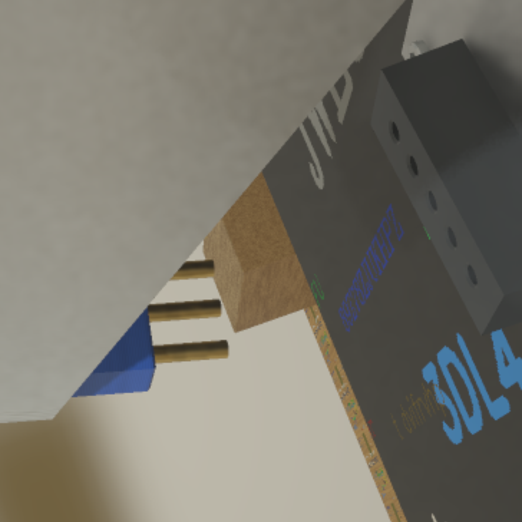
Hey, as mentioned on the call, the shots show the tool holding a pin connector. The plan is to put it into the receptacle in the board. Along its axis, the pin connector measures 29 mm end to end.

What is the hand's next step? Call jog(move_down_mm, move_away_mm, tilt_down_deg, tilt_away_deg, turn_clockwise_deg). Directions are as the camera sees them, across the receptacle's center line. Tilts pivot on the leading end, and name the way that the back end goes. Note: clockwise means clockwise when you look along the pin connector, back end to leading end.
jog(1.3, 4.2, 15, 6, 1)
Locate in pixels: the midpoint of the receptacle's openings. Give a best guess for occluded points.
(430, 201)
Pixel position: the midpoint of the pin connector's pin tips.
(212, 268)
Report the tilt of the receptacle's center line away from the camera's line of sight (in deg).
70.9°
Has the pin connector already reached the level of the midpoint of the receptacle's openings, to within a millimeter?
No
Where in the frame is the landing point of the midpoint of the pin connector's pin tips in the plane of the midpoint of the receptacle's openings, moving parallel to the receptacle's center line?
(440, 186)
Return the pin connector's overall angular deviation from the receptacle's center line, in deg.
16.5°
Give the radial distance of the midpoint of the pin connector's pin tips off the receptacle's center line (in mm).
4.4 mm
